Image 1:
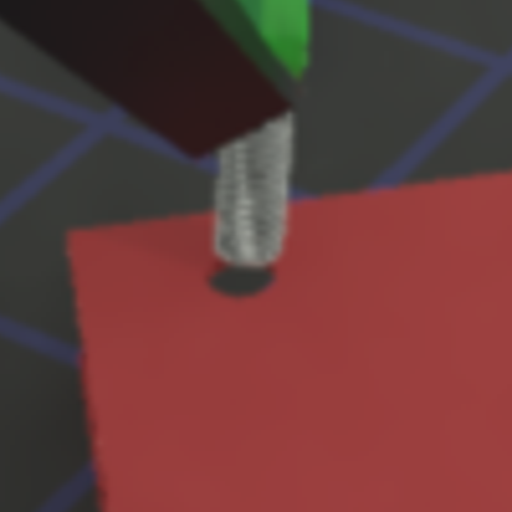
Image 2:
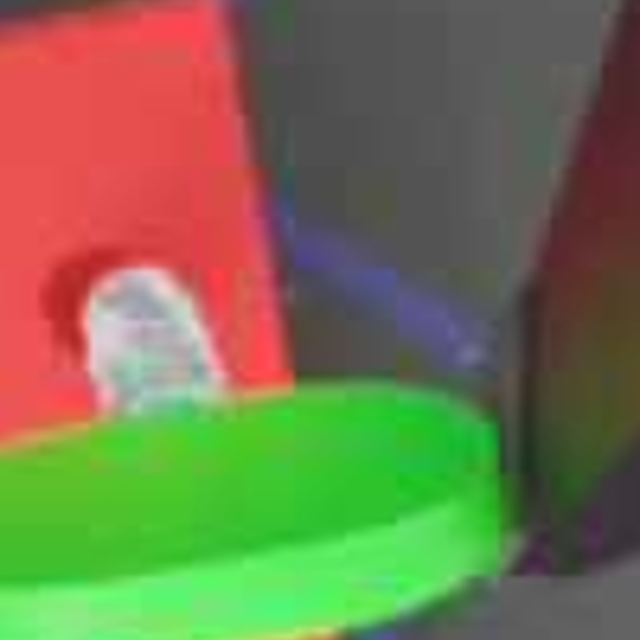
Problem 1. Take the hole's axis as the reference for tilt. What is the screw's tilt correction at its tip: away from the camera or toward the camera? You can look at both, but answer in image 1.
The tip needs 5.9° away from the camera.

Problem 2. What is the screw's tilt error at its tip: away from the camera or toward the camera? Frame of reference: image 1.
The tip is off by 5.9° toward the camera.

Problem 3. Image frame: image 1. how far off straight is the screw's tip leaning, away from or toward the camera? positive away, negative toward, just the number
-5.9°

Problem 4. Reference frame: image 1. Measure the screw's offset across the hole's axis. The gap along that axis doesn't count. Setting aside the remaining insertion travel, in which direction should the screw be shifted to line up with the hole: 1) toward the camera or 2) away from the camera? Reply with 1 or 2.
1

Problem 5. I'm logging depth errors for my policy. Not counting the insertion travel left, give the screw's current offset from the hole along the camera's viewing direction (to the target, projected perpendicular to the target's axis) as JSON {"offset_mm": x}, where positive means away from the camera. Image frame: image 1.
{"offset_mm": 3.8}

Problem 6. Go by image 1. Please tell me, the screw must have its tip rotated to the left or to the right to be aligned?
To the right.

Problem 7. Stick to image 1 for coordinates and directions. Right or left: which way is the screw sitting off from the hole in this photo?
right

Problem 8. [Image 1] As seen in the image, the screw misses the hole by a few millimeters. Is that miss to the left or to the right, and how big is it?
To the right, 1.2 mm

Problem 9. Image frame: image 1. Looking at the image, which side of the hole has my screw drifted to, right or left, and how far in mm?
Right, 1.2 mm
